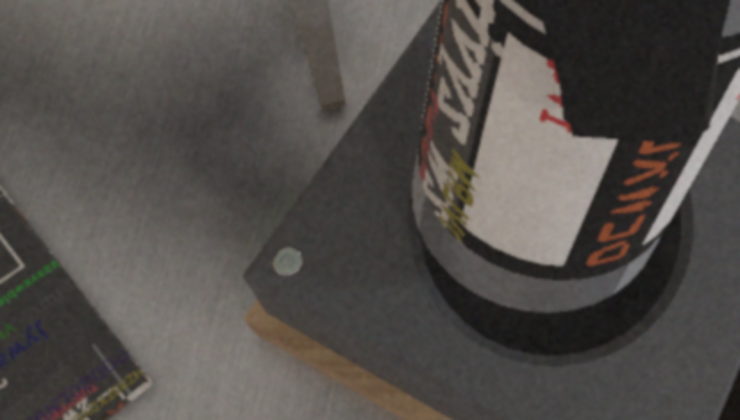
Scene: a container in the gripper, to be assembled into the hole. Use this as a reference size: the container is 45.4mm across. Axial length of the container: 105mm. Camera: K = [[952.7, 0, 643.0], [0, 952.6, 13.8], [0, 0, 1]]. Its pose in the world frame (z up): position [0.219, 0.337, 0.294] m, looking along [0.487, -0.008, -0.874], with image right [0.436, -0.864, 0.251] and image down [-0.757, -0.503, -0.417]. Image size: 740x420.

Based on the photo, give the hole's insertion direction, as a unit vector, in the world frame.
[0.00, 0.00, -1.00]

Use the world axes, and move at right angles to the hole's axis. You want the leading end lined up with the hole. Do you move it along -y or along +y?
-y

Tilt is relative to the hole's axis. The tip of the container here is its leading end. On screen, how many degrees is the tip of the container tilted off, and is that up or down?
16°, down

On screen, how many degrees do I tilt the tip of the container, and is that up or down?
16°, up

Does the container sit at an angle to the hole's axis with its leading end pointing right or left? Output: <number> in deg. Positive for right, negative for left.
-1

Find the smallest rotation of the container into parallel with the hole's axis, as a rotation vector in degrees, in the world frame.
[6, -15, 0]

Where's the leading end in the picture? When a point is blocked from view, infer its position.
x=538, y=197

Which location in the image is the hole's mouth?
x=556, y=213

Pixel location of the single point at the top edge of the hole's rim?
x=561, y=88

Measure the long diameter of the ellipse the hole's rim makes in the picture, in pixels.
268

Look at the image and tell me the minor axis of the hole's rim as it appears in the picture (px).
261

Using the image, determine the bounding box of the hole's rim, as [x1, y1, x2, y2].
[419, 88, 683, 353]

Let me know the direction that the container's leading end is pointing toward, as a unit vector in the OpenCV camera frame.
[-0.26, 0.65, 0.72]

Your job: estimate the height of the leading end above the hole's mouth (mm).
10

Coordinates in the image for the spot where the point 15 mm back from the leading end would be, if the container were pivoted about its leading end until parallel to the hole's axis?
x=552, y=175

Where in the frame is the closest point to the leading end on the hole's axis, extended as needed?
x=565, y=201

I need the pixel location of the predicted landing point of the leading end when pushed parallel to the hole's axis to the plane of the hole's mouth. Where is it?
x=530, y=210
